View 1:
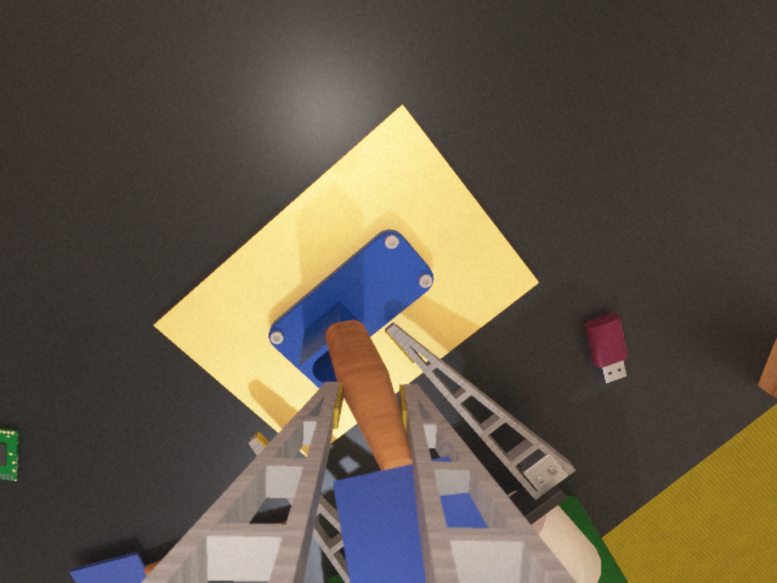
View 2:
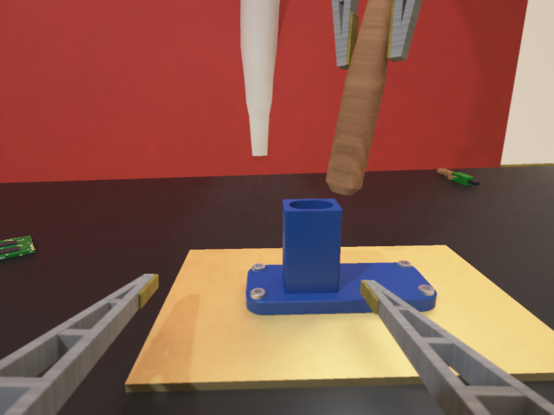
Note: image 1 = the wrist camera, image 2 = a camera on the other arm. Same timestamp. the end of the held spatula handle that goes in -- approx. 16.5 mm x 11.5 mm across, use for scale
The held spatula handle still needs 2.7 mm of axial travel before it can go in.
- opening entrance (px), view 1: (333, 365)
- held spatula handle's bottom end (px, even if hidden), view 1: (344, 331)
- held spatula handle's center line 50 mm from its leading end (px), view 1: (365, 383)
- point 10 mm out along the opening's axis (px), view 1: (332, 378)
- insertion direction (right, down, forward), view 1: [-0.09, -0.34, 0.93]
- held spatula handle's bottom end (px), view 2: (341, 192)
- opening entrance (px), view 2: (311, 204)
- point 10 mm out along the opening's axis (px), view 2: (311, 181)
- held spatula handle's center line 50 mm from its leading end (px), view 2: (365, 76)
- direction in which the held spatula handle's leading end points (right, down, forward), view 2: [-0.15, 0.95, 0.27]
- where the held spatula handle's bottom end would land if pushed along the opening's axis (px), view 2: (341, 198)
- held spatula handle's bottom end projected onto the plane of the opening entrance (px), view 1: (344, 328)

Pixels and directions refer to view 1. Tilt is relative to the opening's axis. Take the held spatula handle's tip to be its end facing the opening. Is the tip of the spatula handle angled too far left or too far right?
Too far left

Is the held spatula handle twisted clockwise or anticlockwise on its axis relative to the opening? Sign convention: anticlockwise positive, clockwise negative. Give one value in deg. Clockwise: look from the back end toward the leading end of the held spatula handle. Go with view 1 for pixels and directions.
-35

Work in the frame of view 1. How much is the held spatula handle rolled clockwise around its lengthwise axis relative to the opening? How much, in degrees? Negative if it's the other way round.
35

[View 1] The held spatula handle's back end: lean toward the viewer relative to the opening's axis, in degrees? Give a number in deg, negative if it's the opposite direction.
6

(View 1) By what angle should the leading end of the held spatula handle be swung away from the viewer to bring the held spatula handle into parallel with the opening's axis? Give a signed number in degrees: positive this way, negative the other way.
-6

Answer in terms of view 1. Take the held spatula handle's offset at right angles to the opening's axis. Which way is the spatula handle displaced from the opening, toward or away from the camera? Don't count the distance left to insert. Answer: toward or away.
toward

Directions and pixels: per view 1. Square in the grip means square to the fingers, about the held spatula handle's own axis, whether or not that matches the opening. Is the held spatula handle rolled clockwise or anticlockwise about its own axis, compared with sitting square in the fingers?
anticlockwise
